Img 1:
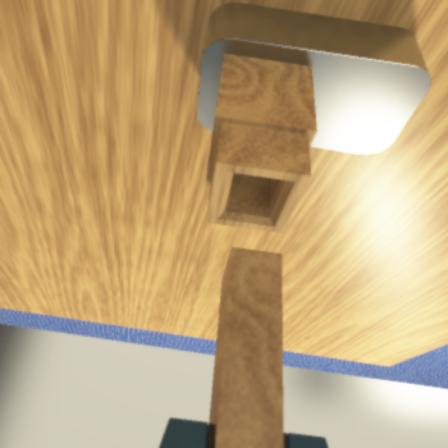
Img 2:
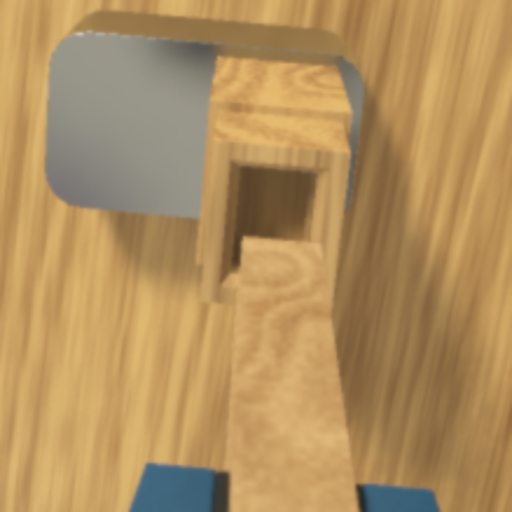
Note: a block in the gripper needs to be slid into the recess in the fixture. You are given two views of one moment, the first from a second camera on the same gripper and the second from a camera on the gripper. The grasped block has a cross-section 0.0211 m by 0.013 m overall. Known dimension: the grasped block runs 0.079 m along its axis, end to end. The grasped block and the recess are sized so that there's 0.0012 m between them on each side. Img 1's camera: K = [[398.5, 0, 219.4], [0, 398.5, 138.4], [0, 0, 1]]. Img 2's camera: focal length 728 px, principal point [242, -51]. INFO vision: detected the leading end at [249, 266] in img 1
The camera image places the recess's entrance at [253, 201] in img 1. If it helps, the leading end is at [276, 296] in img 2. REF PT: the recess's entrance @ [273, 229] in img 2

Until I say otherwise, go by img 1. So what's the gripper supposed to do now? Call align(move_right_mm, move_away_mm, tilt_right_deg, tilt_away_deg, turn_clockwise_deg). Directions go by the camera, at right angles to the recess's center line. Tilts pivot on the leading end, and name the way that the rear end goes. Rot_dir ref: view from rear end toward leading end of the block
align(0.0, 0.2, 0, 0, 0)
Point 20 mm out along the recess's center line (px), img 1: [250, 264]
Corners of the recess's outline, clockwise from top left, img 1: [233, 176], [286, 184], [269, 223], [223, 216]
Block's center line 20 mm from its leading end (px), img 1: [246, 345]
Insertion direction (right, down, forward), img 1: [0.10, -0.76, 0.64]
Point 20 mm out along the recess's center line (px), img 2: [276, 293]
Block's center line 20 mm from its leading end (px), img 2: [278, 386]
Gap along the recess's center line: 21 mm
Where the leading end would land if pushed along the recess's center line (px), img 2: [273, 229]
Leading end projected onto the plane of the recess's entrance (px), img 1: [253, 201]
